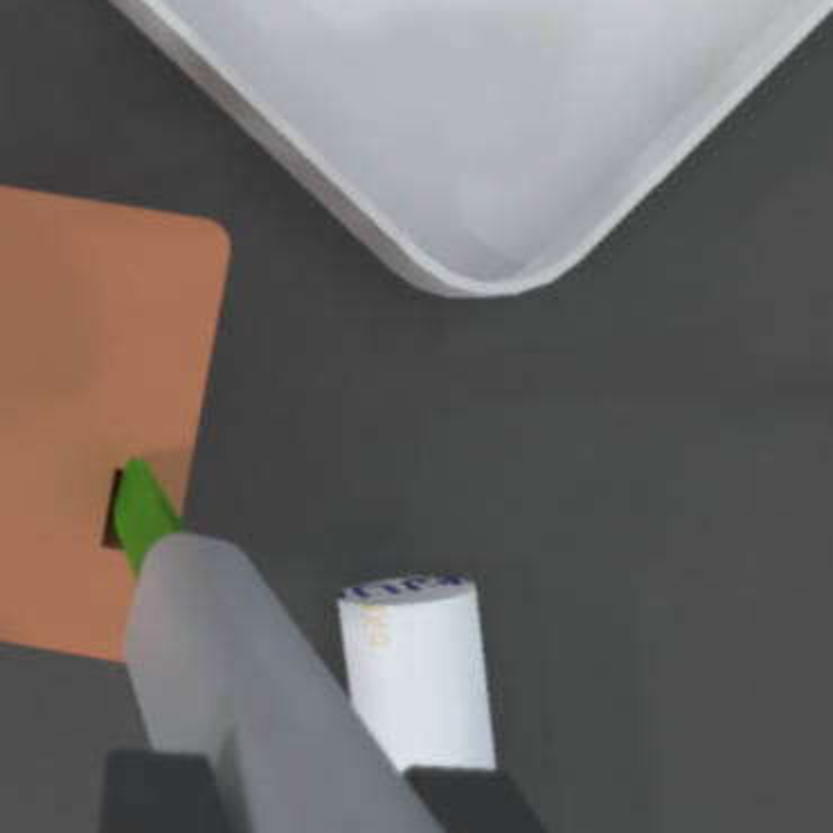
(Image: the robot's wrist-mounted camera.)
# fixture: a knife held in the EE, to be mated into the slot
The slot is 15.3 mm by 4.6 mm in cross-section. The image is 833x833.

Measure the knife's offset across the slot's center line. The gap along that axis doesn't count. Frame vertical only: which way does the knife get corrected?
Toward the bottom

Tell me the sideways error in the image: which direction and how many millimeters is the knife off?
Right, 0.9 mm

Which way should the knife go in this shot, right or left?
It should go left.

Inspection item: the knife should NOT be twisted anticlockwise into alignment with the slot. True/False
False

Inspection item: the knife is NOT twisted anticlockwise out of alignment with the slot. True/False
True

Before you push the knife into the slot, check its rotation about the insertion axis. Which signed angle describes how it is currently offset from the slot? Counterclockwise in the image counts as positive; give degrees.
-3°

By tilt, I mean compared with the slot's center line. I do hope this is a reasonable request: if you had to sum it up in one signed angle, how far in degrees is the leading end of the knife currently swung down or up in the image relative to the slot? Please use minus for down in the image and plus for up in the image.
+7°
